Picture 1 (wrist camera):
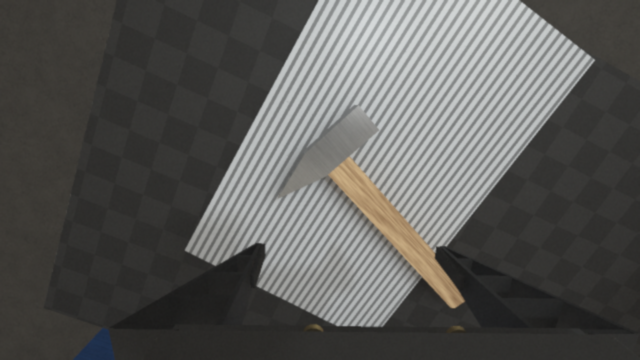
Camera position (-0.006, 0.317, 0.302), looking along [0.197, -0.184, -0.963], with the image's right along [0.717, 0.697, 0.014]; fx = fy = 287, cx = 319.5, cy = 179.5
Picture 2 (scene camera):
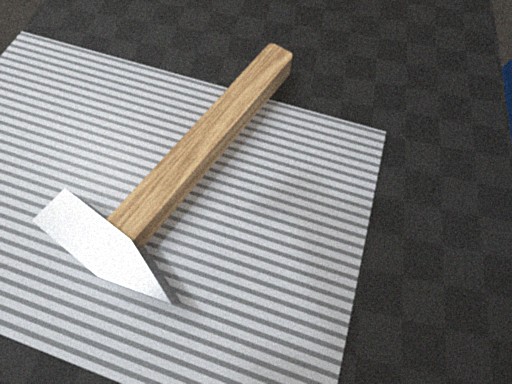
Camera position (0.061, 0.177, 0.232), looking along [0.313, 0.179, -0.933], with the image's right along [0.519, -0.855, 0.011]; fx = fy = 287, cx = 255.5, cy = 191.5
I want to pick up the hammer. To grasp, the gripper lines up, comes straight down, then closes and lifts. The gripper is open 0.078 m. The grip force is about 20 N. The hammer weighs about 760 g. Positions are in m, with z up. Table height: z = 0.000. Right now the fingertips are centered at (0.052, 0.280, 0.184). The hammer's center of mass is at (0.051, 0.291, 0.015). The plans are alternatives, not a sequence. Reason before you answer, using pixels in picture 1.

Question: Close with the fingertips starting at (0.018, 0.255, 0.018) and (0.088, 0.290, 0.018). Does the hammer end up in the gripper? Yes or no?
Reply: Open fingertips: (290, 163) and (362, 185)
Their height above the table: 0.018 m
Way in: a finger hits the hammer at (363, 189).
Answer: No

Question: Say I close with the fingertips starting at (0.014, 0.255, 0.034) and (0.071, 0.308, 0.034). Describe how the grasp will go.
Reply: Open fingertips: (285, 163) and (366, 165)
Their height above the table: 0.034 m
Way in: clear.
Between the pads: nothing. They close 0.003 m short of it.
Answer: The fingers miss it, and close on air.
